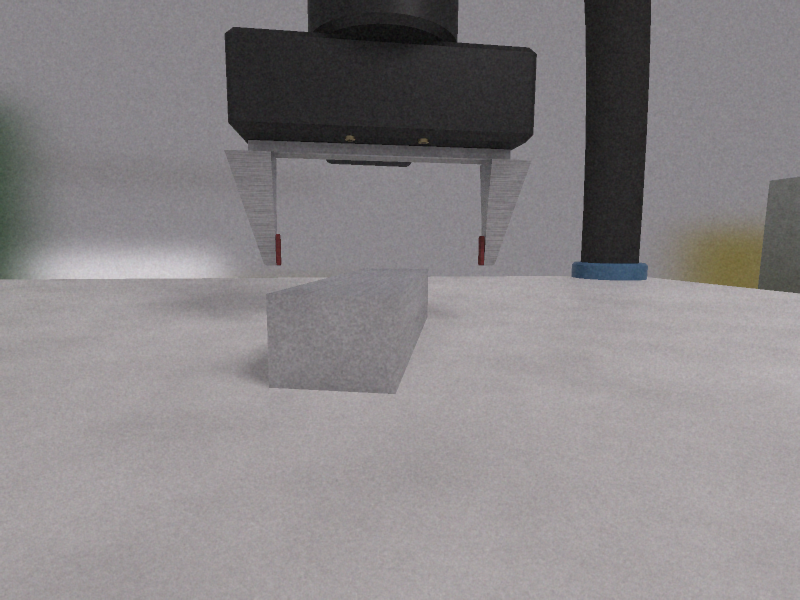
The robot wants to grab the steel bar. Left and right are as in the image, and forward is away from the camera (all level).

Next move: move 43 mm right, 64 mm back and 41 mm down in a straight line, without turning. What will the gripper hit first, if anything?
The steel bar
